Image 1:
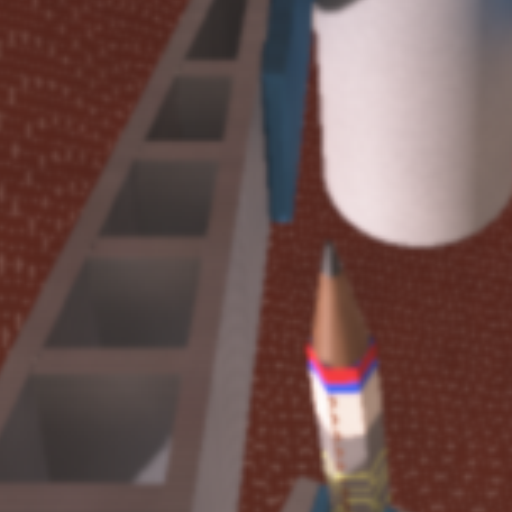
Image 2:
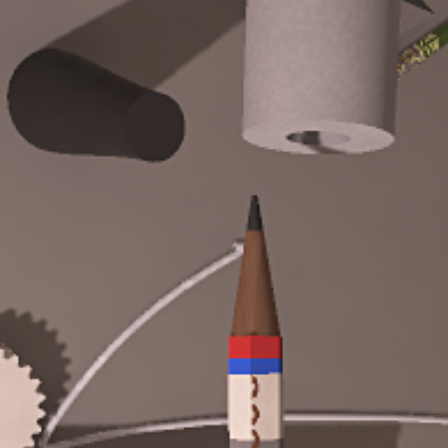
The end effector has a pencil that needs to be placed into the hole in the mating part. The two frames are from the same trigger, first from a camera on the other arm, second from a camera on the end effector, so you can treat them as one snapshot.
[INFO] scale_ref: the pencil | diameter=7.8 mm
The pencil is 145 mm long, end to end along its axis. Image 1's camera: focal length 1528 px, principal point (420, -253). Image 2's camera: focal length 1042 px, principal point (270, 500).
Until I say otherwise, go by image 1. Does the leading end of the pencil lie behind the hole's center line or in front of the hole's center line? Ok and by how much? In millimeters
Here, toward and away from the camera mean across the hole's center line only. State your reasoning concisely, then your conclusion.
Image 1: leading end at (328, 242), hole at (420, 165)
Image 2: leading end at (254, 195), hole at (318, 138)
Let g be the gap along the axis, d the offset away from image 1's camera, and s the offset to the right in image 1
s ≈ -10.2 mm
In image 1 it looks 8.2 mm out along the axis: 0.64 g - 0.77 d - 0.04 s = 8.2
In image 2 it looks 7.3 mm out along the axis: 0.98 g + 0.19 d + 0.09 s = 7.3
Solving: g = 8.9 mm, d = -2.7 mm
Answer: In front, 2.7 mm

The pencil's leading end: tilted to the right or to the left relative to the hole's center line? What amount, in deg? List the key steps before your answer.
Leading end at (328, 242)
50 mm back along its center line: (359, 491)
If it were straight, that would be at (342, 489)
The difference has a component of 16.8 px to the right
At about 7.84 px/mm, that's 16.8 / 7.84 = 2.1 mm
Its rear end leans asin(2.1 / 50) = 2° that way, so its leading end points to the left
Answer: Left, 2 deg
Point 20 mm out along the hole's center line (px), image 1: (420, 280)
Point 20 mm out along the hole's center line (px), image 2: (312, 288)
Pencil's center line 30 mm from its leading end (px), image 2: (256, 425)
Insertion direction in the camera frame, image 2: [0.04, -0.99, -0.12]
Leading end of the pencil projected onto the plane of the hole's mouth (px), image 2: (257, 124)
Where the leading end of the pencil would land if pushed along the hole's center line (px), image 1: (325, 189)

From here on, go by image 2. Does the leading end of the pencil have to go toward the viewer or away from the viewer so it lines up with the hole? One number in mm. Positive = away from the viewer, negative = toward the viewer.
6.6

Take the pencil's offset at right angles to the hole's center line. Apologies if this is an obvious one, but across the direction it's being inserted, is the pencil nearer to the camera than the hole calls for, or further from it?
nearer
